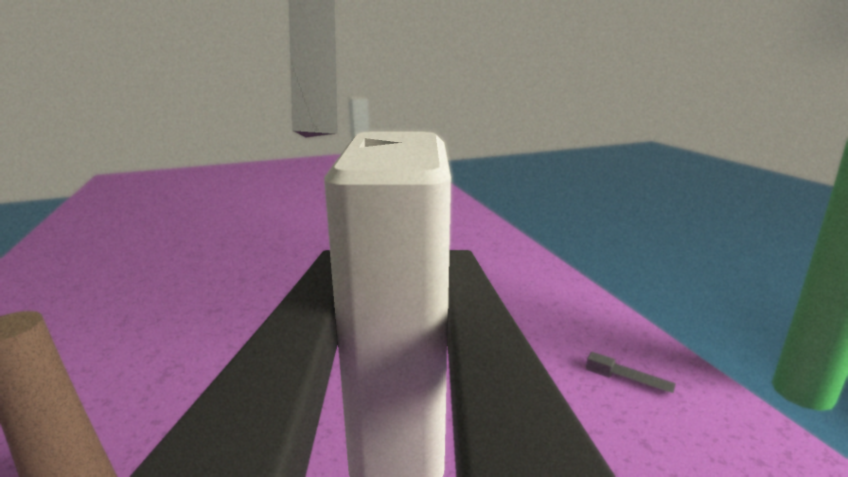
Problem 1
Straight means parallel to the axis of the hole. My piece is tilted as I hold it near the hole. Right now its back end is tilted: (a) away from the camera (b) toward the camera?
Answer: a
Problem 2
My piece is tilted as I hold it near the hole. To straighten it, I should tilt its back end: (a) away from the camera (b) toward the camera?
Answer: b
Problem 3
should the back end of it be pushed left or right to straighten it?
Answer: left
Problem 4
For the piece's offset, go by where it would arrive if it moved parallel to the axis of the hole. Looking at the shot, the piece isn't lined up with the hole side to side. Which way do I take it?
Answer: Right
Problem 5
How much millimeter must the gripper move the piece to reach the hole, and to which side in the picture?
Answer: 13 mm to the right
